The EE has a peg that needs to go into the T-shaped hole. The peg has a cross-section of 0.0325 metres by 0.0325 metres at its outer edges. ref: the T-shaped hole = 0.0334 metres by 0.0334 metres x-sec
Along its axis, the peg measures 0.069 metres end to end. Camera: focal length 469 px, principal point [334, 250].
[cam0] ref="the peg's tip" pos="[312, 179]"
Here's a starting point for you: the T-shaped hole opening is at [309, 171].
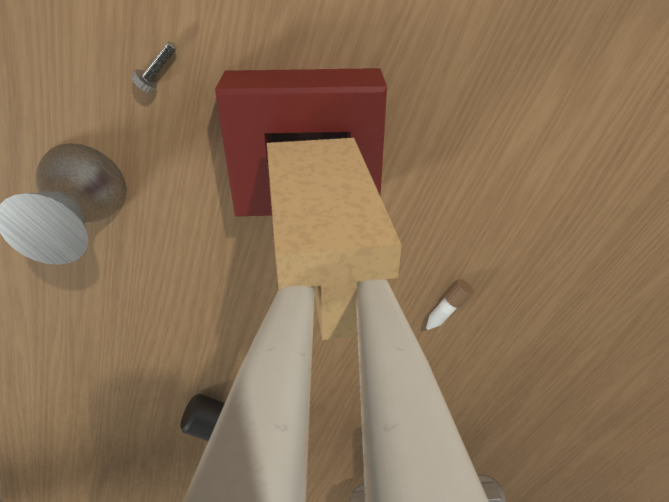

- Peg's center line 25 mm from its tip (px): [319, 213]
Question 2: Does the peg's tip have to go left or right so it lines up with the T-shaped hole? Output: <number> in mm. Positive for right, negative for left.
-1
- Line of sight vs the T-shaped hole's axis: 27.0 degrees
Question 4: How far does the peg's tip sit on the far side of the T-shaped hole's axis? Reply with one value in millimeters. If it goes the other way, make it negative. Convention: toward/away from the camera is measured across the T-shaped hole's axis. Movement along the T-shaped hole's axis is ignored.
-1
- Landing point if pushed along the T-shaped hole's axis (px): [312, 170]
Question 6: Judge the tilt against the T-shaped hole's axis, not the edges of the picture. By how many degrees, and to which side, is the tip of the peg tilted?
6.7° to the left
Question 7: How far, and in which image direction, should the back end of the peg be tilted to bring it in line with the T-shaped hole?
6.7° to the left
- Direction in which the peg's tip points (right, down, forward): [-0.15, -0.59, 0.79]
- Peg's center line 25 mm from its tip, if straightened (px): [311, 213]
